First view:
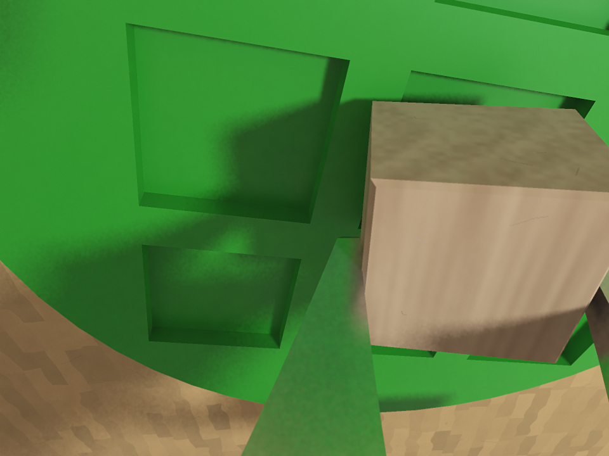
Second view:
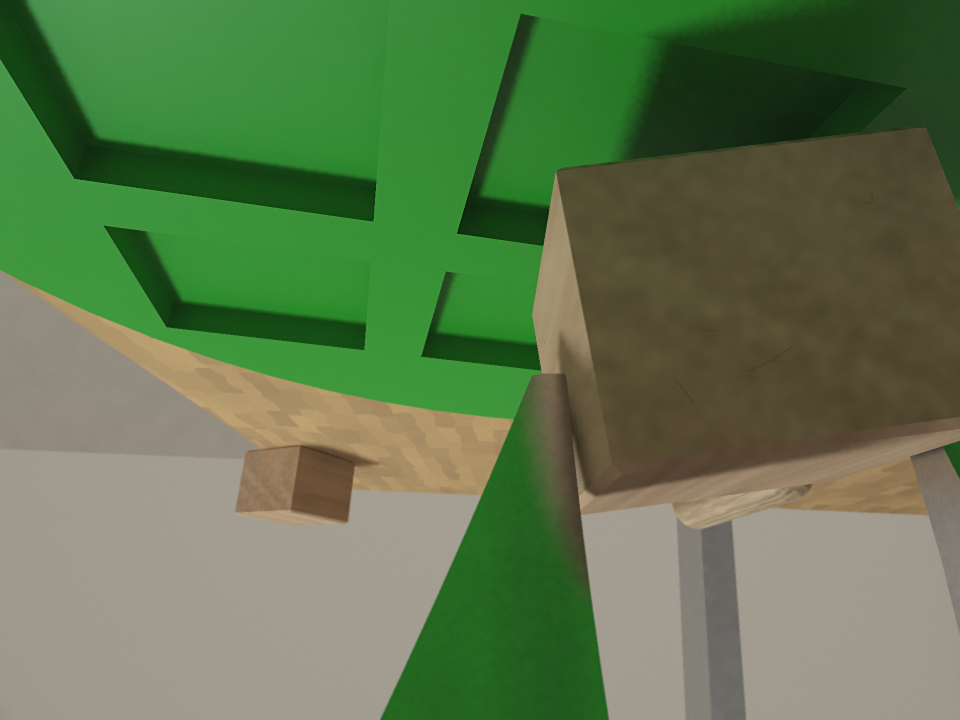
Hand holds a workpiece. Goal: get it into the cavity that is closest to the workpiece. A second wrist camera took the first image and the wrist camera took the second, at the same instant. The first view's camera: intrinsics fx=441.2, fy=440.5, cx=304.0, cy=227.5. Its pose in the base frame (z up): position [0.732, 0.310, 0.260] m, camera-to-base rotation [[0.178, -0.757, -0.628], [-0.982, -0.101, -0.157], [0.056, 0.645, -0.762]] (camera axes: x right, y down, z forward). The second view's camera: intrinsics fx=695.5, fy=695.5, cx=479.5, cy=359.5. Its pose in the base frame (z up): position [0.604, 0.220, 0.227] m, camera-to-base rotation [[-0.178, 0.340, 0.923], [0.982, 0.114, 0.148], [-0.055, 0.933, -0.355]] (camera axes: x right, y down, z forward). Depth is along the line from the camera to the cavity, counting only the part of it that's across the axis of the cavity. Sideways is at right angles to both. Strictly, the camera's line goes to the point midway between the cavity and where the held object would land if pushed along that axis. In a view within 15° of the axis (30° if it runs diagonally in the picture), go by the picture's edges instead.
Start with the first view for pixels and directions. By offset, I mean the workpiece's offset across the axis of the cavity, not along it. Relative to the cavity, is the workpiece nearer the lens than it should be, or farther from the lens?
Nearer
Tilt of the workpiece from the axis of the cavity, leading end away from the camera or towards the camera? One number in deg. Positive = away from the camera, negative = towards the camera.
+8
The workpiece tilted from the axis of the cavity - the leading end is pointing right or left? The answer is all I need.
Right
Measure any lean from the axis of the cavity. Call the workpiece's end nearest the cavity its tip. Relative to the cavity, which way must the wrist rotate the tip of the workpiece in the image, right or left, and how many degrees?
Left, 7 degrees
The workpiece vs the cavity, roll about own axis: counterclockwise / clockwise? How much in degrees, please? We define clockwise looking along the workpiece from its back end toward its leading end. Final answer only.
11° counterclockwise
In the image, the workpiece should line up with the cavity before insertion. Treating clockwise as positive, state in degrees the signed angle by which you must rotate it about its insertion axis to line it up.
+11°
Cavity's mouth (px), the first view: (465, 170)
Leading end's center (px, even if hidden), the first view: (451, 185)
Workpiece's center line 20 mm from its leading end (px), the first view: (464, 238)
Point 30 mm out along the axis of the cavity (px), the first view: (515, 251)
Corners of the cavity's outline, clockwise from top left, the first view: (411, 70), (595, 100), (505, 244), (357, 228)
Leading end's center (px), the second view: (688, 233)
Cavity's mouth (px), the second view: (641, 174)
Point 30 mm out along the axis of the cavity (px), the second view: (647, 378)
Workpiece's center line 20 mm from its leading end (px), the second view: (723, 372)
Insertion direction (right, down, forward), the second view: [0.06, -0.93, 0.35]
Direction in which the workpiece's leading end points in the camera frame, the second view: [-0.13, -0.94, 0.31]
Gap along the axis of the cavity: 0.008 m
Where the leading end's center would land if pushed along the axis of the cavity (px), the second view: (685, 182)
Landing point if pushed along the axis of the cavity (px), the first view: (441, 167)
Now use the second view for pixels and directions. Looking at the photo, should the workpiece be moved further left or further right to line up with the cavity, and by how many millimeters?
Further left, 6 mm
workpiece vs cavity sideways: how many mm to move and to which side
6 mm, left
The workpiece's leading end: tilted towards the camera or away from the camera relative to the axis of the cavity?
Towards
